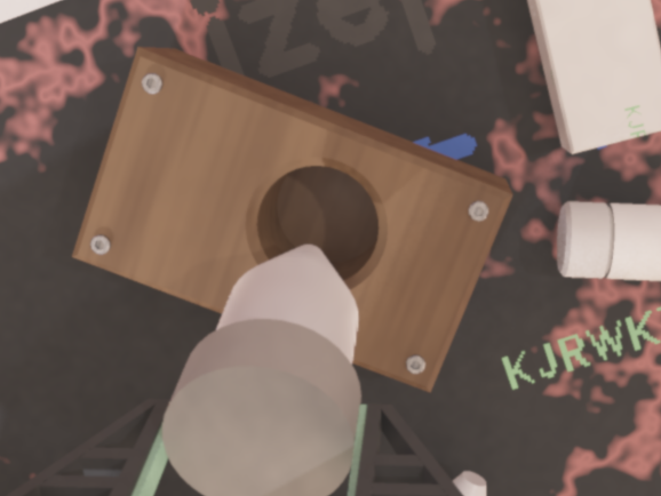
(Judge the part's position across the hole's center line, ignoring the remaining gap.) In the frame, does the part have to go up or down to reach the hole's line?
It has to go up in the frame.

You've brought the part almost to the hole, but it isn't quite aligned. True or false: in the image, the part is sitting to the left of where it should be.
True

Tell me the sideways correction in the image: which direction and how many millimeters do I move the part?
Right, 1.3 mm

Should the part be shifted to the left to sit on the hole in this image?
No

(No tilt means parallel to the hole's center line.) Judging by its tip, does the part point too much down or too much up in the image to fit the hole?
up

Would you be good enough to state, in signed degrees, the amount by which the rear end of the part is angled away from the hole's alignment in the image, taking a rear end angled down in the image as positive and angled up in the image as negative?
+17°

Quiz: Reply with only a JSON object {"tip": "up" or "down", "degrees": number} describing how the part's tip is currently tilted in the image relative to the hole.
{"tip": "up", "degrees": 17}
